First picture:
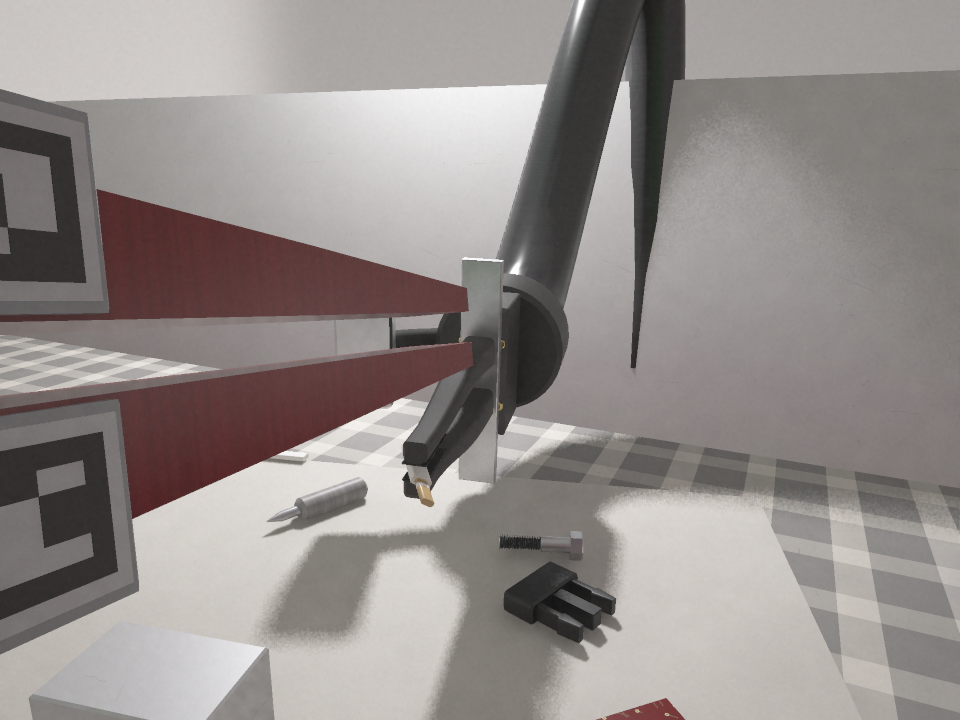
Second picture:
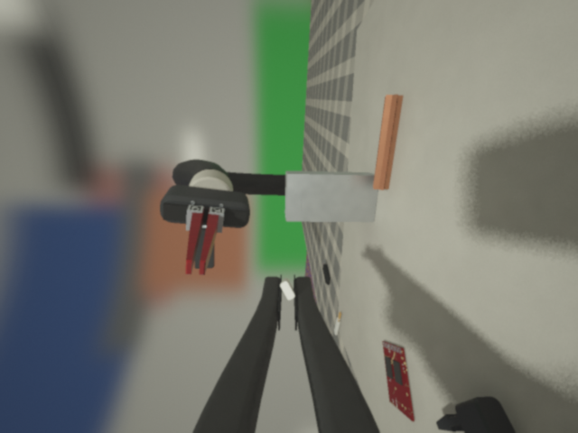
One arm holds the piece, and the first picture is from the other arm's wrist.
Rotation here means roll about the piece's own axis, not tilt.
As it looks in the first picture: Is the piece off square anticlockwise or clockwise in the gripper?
Clockwise
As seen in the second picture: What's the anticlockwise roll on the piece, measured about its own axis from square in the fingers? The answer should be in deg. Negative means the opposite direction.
+30
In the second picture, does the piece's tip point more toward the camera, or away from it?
Away
